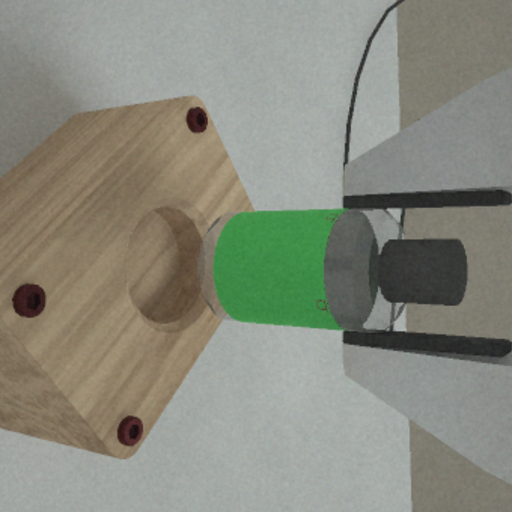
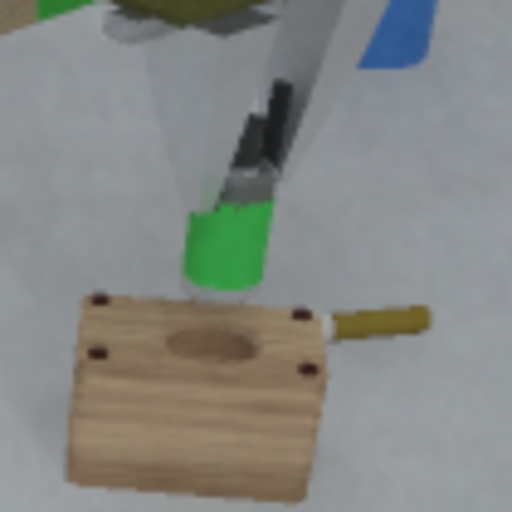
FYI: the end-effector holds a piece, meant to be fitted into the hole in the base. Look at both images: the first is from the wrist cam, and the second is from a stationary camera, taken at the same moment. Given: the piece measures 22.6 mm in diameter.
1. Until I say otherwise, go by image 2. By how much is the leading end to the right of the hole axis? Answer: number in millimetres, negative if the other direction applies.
0.1
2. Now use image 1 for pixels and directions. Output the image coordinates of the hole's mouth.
[174, 265]
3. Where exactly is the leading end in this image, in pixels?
[226, 266]
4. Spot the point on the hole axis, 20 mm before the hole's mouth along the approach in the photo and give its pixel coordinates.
[247, 267]
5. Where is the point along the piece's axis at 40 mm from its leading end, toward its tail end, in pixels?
[405, 271]
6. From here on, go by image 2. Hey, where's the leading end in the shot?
[219, 292]
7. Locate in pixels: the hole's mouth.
[211, 340]
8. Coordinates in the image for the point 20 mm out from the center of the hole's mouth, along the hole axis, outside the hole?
[221, 273]
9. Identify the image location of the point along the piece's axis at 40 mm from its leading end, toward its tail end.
[239, 153]
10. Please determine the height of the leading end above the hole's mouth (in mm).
14.4 mm
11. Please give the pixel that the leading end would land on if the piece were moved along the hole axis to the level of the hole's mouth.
[212, 340]
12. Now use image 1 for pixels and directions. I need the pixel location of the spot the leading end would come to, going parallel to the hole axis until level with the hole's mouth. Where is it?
[174, 264]
